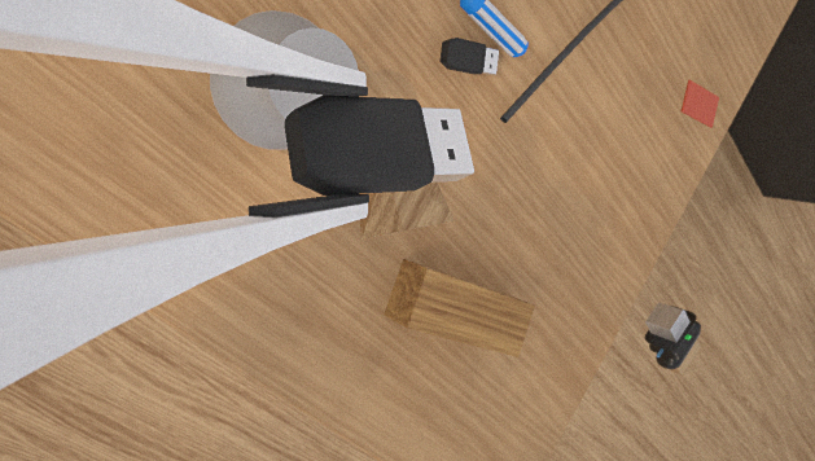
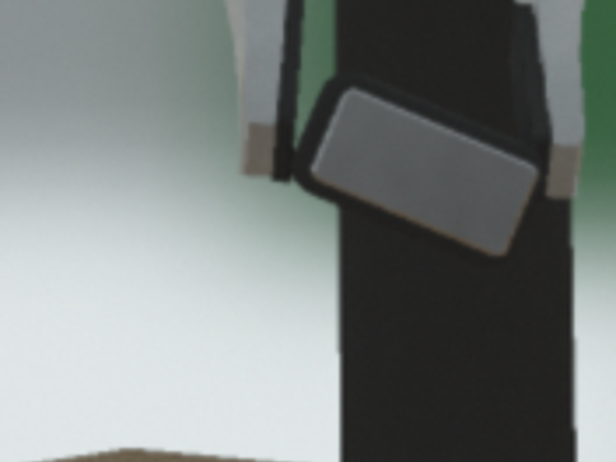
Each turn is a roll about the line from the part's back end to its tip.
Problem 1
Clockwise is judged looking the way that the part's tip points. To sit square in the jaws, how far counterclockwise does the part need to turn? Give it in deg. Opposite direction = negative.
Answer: -19

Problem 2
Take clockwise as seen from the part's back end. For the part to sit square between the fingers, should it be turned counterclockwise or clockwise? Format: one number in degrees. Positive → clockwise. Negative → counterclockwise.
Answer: +19

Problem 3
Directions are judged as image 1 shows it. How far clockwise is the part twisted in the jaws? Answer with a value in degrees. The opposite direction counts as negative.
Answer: -19

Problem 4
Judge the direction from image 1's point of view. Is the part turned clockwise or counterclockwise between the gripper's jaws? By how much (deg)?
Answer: 19° counterclockwise
